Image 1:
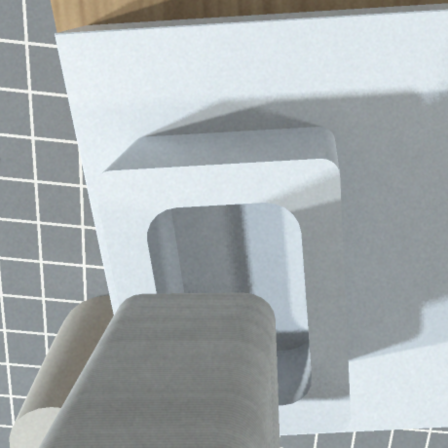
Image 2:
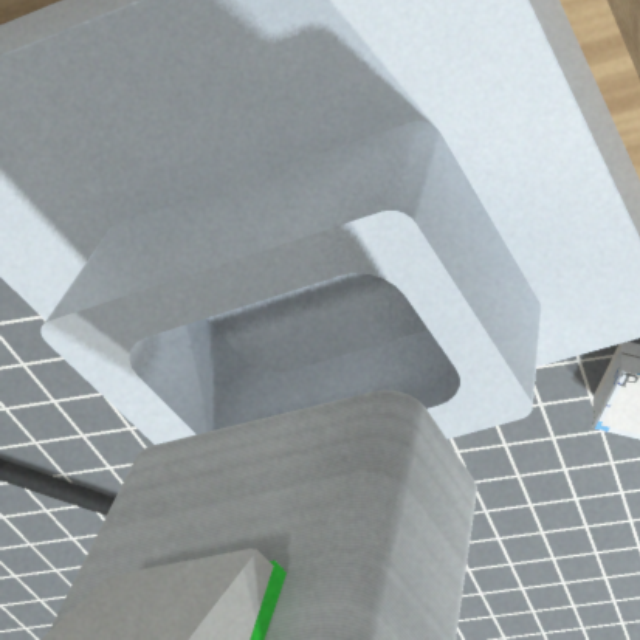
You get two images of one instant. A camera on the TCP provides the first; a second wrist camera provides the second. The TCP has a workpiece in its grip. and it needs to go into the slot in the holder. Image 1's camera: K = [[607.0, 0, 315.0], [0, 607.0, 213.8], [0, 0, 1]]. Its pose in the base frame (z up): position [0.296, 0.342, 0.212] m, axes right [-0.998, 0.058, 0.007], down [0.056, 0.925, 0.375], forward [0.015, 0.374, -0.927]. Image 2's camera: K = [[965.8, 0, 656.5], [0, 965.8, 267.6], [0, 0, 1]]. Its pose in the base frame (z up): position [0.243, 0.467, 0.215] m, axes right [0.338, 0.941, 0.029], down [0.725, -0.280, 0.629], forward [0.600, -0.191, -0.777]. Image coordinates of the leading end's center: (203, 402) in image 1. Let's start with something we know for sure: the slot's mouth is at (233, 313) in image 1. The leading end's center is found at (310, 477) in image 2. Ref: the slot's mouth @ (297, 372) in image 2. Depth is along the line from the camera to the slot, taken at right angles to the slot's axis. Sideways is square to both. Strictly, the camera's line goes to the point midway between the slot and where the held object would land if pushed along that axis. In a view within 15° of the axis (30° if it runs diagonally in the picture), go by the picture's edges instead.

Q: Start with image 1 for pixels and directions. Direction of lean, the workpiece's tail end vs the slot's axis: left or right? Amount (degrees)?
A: 0 degrees
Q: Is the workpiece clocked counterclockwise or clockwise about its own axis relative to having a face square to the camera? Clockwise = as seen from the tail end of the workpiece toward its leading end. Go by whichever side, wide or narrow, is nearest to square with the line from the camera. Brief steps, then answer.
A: Across its leading end, its midline runs from (128, 403) to (278, 401)
Square to the camera, that would run from (129, 386) to (276, 417)
So it's rolled about 15° counterclockwise
=> Counterclockwise
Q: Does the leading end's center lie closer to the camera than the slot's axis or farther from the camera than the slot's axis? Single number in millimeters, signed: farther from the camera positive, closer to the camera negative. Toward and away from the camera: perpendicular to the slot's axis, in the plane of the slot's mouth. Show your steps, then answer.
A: Image 1: leading end at (203, 402), slot at (233, 313)
Image 2: leading end at (310, 477), slot at (297, 372)
Let g be the gap along the axis, d the offset away from image 1's camera, and s the offset to the right in image 1
s ≈ -1.3 mm
In image 1 it looks 13.3 mm out along the axis: 0.53 g + 0.85 d + 0.01 s = 13.3
In image 2 it looks 11.3 mm out along the axis: 0.74 g - 0.32 d - 0.59 s = 11.3
Solving: g = 16.5 mm, d = 5.3 mm
=> +5.3
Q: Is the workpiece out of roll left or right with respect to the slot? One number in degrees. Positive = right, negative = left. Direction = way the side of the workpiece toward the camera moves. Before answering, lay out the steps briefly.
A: Across its leading end, its midline runs from (128, 403) to (278, 401)
Matched to the slot, that would run from (129, 406) to (278, 398)
So it's rolled about 3° right
=> +3
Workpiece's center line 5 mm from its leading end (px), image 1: (197, 426)
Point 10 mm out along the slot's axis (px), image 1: (225, 348)
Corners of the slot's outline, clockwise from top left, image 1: (141, 209), (298, 200), (313, 403), (177, 410)
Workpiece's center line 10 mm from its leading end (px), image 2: (287, 549)
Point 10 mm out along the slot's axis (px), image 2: (276, 430)
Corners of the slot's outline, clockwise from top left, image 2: (110, 348), (381, 262), (474, 395), (226, 465)
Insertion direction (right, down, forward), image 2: [-0.03, -0.63, 0.78]
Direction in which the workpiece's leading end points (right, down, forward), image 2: [-0.03, -0.63, 0.78]
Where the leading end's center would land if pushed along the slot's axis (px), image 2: (341, 378)
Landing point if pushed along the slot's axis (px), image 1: (219, 338)
